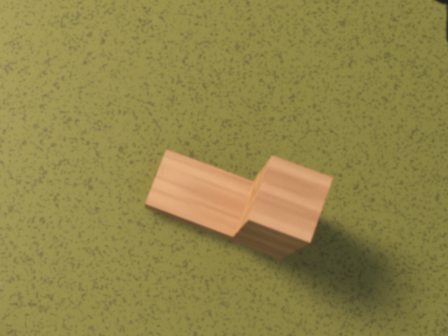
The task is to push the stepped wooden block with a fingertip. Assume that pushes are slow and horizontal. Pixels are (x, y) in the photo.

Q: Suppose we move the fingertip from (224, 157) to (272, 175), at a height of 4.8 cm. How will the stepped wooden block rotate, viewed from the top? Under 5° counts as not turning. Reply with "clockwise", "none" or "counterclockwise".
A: clockwise
